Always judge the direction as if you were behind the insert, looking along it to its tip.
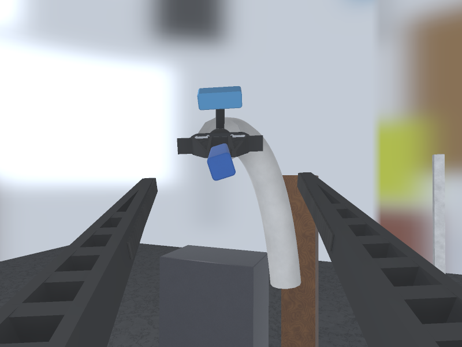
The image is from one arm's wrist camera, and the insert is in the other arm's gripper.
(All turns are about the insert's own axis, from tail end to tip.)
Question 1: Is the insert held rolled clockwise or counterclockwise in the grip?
Clockwise
